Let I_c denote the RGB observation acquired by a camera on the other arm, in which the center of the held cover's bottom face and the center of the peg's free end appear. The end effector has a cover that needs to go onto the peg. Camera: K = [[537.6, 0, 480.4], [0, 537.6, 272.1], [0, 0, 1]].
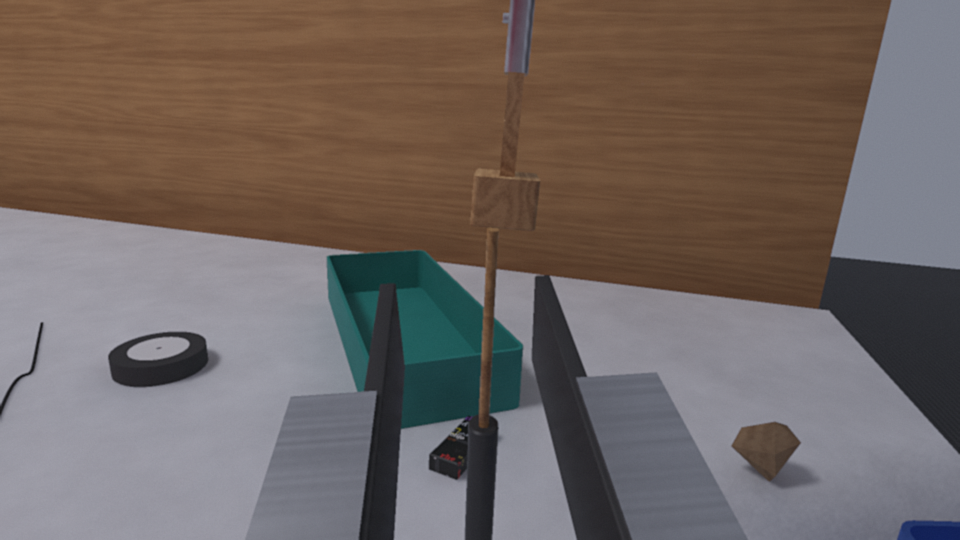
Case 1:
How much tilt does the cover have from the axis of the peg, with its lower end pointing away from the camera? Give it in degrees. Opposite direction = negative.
-1
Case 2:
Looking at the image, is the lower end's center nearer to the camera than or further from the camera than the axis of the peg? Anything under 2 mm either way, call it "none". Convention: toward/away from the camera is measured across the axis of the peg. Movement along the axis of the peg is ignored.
nearer
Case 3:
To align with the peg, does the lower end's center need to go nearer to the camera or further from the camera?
further
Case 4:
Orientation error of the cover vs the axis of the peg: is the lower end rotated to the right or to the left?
left
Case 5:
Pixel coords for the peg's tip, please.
(492, 229)
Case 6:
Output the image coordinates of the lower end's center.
(502, 221)
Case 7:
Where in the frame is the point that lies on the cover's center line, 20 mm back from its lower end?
(510, 133)
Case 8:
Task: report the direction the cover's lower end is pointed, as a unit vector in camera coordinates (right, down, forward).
[-0.08, 0.96, 0.28]
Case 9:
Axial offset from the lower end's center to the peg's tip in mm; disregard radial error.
7.5 mm
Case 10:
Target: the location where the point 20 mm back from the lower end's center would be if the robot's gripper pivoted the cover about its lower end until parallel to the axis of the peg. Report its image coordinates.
(507, 133)
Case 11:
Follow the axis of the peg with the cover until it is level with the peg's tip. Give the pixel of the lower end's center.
(501, 252)
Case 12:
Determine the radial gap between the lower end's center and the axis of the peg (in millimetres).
25.7 mm
